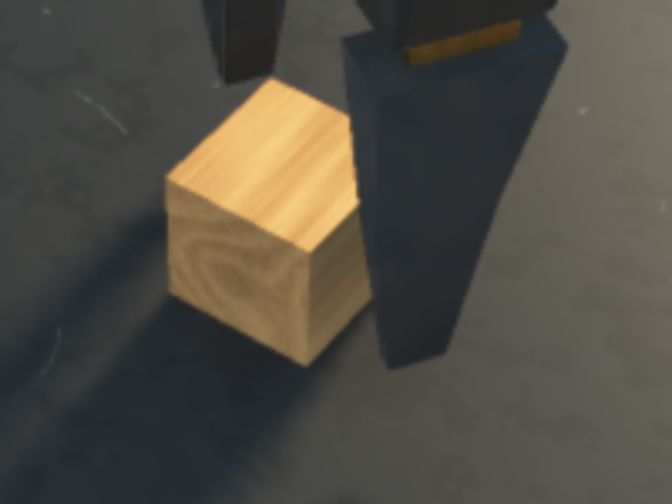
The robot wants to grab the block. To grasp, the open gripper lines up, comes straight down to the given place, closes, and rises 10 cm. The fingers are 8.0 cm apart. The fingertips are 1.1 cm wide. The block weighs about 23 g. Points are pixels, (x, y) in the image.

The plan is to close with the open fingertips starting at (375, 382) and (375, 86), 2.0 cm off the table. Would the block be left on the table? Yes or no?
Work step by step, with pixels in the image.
Way in: clear.
The fingers overlap it by 1.3 cm from their tips.
They meet a corner or a slope.
That's too steep for friction to hold.
Answer: Yes
